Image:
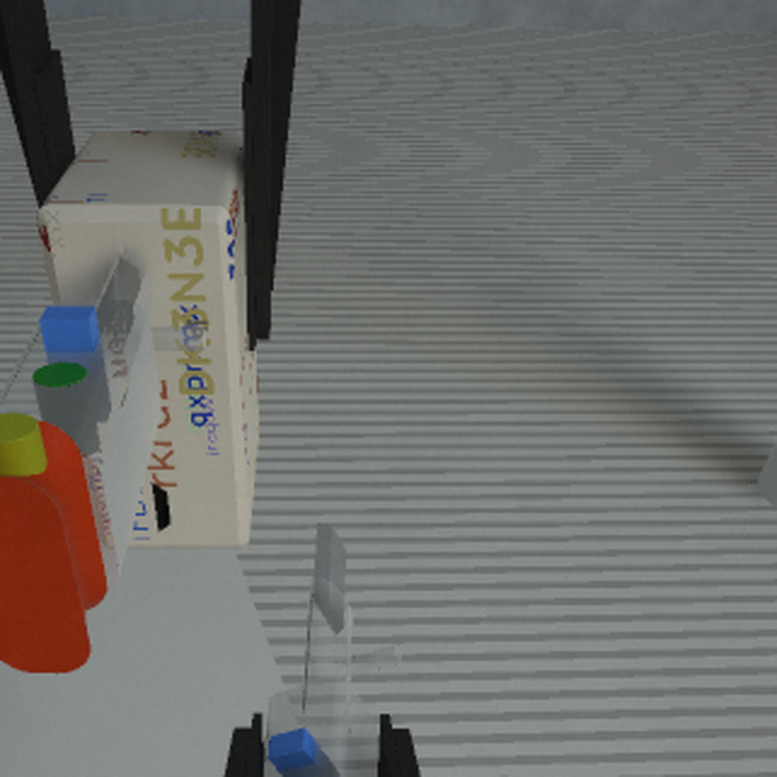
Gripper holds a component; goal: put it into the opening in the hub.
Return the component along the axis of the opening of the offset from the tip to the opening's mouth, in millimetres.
1.3 mm
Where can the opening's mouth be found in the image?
[162, 507]
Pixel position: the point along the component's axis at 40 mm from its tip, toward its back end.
[326, 718]
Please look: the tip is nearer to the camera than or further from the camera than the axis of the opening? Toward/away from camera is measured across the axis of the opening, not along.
further
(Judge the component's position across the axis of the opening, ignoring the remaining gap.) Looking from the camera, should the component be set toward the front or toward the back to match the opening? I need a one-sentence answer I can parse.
It should be set toward the front.
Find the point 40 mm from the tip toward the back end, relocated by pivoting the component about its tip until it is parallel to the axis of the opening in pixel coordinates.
[337, 699]
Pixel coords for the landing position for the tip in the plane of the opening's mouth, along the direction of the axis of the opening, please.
[333, 534]
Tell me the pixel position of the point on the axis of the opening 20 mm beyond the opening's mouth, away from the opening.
[146, 578]
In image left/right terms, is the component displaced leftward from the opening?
No
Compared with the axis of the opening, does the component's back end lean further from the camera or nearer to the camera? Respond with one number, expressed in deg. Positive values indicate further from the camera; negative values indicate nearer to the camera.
5.9
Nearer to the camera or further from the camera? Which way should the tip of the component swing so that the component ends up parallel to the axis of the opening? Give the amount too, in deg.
further, 5.9 deg
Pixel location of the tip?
[333, 539]
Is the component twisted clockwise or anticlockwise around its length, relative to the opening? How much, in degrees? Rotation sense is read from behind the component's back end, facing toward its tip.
anticlockwise, 25.9 deg
